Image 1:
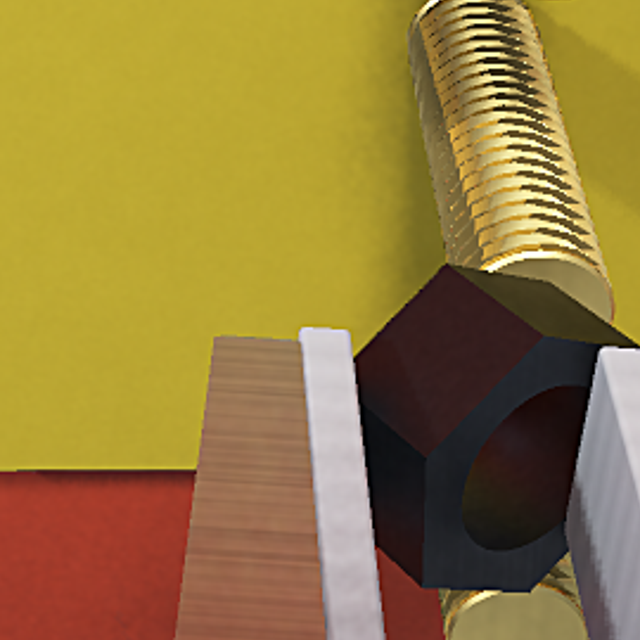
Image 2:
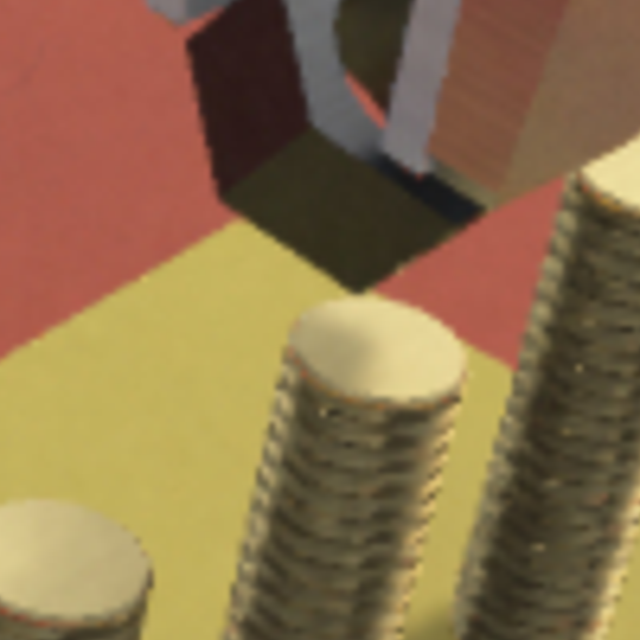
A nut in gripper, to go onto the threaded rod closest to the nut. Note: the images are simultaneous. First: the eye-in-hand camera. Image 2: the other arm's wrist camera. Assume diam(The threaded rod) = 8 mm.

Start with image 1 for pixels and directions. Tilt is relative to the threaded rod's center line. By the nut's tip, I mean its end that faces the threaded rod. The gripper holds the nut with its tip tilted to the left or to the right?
The tip is tilted to the left.
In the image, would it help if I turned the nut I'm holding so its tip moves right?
Yes
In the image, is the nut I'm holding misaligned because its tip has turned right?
No
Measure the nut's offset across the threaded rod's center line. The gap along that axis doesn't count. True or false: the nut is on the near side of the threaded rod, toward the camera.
True
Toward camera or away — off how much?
2 mm toward the camera.
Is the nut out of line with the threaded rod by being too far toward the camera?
Yes
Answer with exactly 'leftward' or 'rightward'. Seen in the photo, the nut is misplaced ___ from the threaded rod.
leftward
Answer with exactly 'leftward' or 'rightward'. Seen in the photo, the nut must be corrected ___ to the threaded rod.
rightward
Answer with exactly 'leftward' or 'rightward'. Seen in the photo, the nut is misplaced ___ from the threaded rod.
leftward
